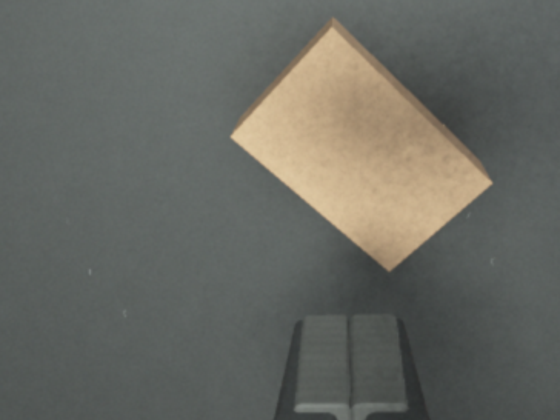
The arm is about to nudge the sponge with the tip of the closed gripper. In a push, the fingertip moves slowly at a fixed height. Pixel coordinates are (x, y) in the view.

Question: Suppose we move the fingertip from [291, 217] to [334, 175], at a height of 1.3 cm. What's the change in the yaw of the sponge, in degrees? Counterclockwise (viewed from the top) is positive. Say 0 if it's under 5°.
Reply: 0
